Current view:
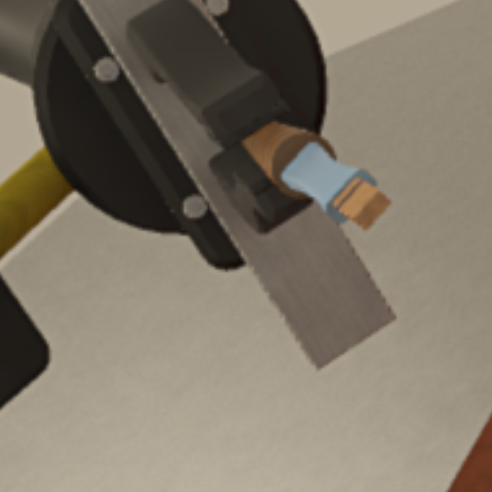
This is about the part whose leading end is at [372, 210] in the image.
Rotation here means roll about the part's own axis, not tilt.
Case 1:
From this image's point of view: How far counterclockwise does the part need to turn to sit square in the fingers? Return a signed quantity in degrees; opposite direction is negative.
-16
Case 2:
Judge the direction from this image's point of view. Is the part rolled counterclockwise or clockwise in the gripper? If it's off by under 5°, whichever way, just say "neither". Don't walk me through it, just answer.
Counterclockwise
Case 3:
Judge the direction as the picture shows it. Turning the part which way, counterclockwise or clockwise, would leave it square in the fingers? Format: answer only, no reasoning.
Clockwise
